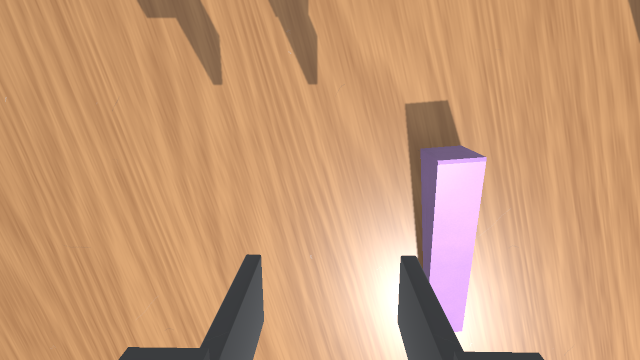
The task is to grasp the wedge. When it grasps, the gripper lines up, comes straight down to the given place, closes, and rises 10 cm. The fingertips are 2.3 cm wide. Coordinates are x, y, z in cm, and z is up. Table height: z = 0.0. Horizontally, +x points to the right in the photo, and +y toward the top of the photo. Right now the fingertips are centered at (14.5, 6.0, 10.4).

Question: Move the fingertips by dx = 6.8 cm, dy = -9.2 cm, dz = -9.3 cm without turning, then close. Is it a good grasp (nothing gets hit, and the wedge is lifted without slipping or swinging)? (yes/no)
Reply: no

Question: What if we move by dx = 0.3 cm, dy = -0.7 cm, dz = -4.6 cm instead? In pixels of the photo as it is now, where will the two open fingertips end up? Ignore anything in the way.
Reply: (288, 247) and (385, 247)

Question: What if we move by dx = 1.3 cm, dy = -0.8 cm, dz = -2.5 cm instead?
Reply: (308, 273) and (419, 274)

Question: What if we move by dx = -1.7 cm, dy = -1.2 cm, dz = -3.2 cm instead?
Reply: (236, 273) and (341, 274)

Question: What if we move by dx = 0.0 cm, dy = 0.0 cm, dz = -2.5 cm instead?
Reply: (274, 253) and (386, 253)
